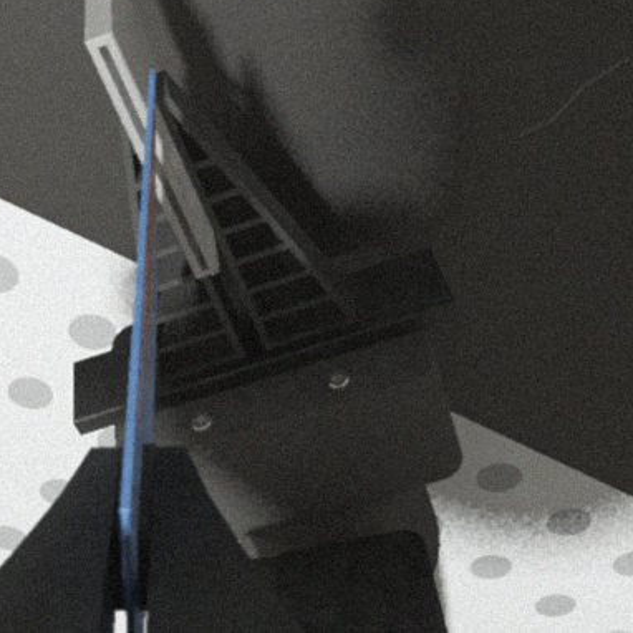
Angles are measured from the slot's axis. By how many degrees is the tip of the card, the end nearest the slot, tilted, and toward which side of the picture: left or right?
5° to the right

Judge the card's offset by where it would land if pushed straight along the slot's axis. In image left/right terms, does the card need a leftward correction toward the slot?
No

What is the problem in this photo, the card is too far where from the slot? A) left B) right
A

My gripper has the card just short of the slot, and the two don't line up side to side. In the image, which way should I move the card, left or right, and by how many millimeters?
Right, 1.3 mm

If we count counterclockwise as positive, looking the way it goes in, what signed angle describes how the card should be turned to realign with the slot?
20°

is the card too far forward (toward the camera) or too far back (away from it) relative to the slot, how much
too far back, 2.1 mm

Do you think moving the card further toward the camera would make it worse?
No

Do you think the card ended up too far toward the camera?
No
